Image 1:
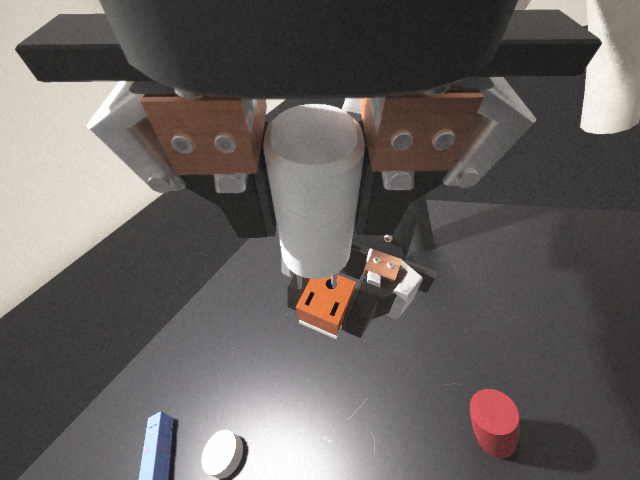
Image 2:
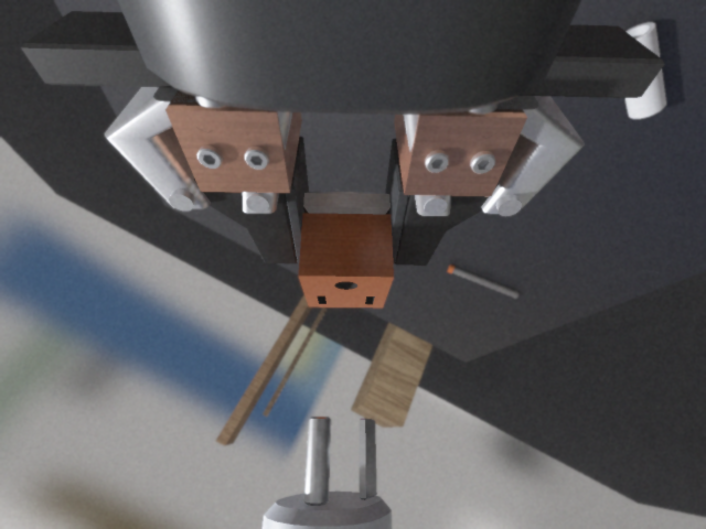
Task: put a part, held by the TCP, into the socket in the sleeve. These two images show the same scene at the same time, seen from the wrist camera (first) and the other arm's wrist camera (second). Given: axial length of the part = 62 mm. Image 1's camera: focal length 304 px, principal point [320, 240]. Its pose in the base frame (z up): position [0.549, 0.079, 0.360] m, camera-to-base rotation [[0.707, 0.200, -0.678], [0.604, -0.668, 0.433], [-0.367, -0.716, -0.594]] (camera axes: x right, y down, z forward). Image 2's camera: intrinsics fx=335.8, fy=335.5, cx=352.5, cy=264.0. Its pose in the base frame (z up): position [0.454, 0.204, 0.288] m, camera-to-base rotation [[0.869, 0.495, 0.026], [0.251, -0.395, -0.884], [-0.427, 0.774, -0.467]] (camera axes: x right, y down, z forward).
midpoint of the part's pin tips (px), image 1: [316, 269]
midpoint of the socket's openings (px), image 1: [326, 294]
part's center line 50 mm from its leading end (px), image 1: [314, 170]
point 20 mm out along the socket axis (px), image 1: [326, 274]
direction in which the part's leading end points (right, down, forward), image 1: [0.00, 0.60, 0.80]
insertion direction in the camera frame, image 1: [0.02, 0.56, 0.83]
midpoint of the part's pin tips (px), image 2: [332, 418]
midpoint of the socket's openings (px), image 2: [345, 293]
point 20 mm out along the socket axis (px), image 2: [344, 377]
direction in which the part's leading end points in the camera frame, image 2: [0.01, -0.89, 0.46]
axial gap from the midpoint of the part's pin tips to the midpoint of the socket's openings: 28.5 mm
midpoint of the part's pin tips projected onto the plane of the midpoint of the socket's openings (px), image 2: [335, 298]
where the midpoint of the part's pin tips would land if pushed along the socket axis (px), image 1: [318, 298]
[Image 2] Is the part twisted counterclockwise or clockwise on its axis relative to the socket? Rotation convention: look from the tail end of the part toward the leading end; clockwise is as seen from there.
counterclockwise
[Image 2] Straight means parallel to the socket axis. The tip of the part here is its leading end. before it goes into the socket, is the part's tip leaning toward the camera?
no
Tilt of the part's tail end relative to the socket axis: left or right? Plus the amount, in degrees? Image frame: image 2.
left, 0.2°
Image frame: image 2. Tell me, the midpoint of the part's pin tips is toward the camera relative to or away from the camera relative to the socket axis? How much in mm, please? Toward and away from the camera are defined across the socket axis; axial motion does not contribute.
away, 3.6 mm
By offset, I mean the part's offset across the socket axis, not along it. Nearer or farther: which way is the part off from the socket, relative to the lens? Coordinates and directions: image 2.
Farther
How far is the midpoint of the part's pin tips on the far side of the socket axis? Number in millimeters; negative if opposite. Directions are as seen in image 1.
-2.1
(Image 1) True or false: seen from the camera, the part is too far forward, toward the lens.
True
